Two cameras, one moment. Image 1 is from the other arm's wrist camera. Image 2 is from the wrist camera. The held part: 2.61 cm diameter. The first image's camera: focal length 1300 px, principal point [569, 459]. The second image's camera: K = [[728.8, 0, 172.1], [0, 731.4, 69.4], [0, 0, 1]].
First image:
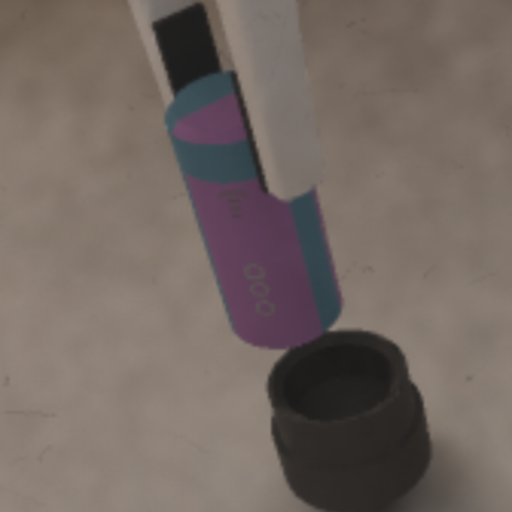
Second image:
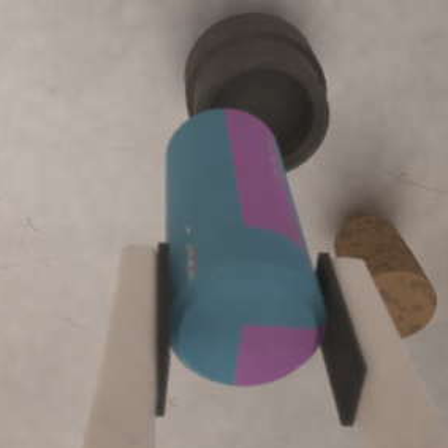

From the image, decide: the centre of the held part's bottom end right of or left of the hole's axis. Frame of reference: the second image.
left

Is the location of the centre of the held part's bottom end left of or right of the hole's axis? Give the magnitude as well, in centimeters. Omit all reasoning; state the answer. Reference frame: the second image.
1.1 cm left
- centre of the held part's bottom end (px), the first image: [288, 317]
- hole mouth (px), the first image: [337, 375]
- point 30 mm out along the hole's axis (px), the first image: [311, 274]
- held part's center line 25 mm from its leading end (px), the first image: [263, 229]
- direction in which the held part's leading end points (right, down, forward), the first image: [0.06, 0.68, 0.73]
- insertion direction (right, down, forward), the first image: [0.06, 0.68, 0.73]
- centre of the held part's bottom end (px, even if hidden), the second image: [221, 155]
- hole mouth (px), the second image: [262, 120]
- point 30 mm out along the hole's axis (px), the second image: [280, 187]
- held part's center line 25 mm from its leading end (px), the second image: [230, 218]
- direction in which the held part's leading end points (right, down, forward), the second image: [-0.01, -0.40, 0.92]
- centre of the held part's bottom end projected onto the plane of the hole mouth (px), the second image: [217, 128]
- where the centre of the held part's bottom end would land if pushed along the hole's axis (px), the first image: [300, 359]

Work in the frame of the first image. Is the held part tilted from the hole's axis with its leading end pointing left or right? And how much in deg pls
0°
